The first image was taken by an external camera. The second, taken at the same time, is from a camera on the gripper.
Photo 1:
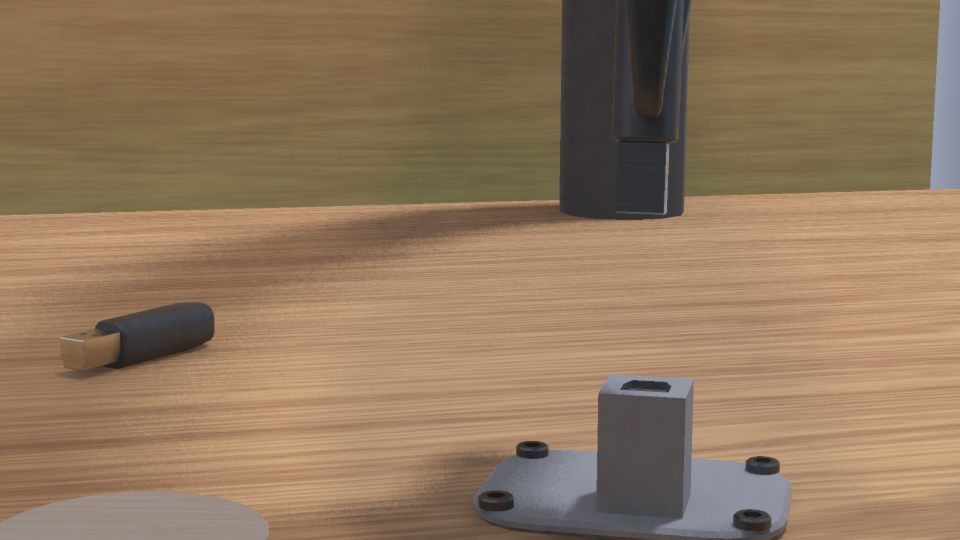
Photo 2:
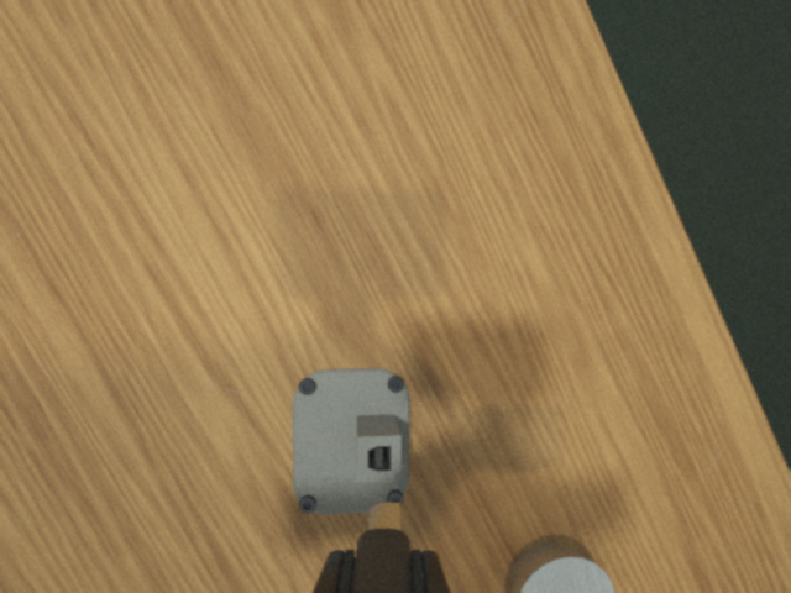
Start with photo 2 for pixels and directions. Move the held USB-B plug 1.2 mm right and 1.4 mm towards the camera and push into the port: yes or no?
No. Tilt the held USB-B plug's rear end 6° right, pivoting on its tip. Then make that move, and guide it straight in.

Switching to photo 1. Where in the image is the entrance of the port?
(646, 386)

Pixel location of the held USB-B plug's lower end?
(642, 213)

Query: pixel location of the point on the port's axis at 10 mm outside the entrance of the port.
(648, 328)

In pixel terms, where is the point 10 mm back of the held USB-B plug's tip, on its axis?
(644, 153)

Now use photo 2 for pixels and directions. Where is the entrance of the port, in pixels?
(379, 458)

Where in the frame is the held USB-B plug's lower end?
(385, 518)

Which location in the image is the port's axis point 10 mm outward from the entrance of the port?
(382, 473)

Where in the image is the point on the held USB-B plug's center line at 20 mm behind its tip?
(382, 579)

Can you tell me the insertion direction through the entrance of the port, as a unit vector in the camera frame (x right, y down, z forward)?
[-0.12, -0.03, 0.99]

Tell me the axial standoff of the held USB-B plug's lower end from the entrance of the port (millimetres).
29.5 mm

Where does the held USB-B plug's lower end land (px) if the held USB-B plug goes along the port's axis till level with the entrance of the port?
(376, 463)

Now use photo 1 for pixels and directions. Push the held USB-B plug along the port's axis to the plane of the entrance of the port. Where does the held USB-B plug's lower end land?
(638, 384)

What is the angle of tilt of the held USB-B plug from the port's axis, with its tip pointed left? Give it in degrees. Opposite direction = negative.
1
